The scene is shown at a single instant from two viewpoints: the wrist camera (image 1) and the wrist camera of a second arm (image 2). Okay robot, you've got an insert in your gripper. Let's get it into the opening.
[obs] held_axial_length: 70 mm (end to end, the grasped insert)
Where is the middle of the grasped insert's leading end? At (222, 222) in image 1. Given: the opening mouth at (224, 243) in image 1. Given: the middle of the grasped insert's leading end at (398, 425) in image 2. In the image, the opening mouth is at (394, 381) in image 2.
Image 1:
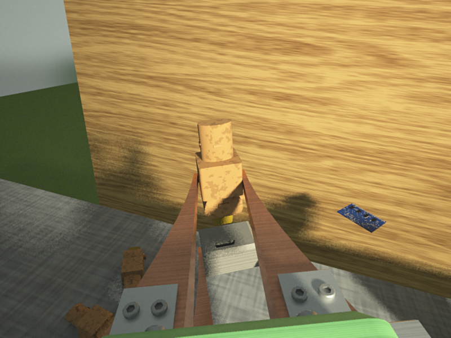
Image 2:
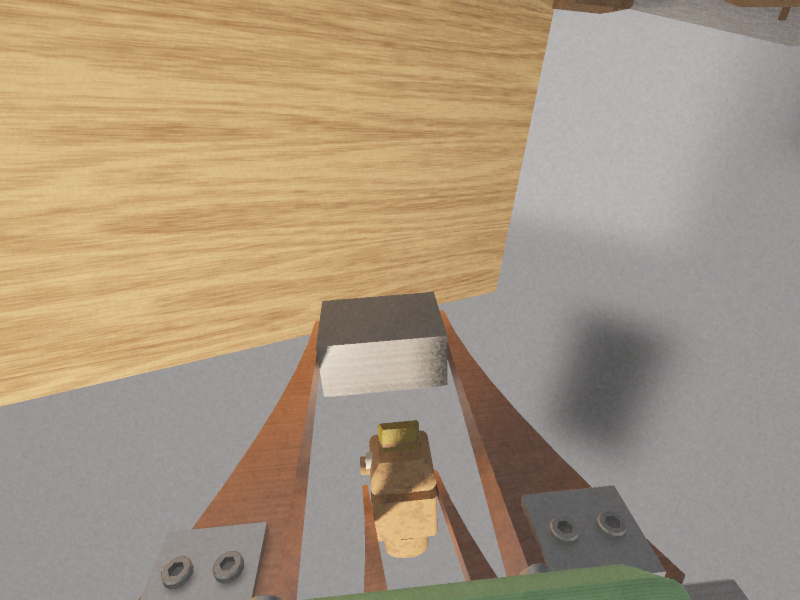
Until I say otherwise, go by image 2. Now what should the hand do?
It's lined up and straight, so guide it straight in.
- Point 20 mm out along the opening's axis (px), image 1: (223, 221)
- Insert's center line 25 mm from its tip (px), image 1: (220, 191)
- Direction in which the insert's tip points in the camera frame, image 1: [0.06, 0.87, 0.48]
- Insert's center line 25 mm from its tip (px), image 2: (401, 473)
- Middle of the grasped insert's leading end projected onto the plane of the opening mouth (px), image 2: (395, 382)
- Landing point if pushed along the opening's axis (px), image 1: (224, 244)
